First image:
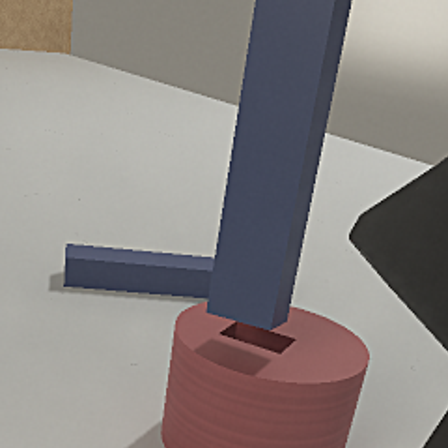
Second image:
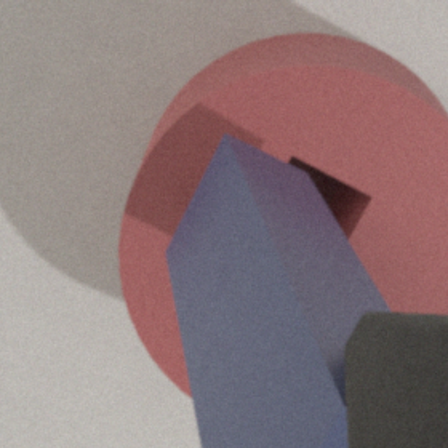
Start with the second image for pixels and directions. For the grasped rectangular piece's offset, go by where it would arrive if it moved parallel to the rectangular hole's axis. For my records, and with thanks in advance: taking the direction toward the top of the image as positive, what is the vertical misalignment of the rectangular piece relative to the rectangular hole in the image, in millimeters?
+6.0 mm
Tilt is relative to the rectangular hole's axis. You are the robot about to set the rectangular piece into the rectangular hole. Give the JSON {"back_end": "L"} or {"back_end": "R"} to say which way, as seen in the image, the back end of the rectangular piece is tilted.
{"back_end": "R"}
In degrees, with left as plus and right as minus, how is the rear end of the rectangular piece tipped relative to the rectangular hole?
-7°
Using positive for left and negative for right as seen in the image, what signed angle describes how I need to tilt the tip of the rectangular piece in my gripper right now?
-7°
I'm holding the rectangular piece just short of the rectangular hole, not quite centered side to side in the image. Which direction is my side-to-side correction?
Rightward.
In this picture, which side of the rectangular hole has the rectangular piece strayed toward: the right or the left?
It has strayed toward the left.
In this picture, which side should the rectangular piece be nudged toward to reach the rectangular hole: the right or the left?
It should be nudged toward the right.
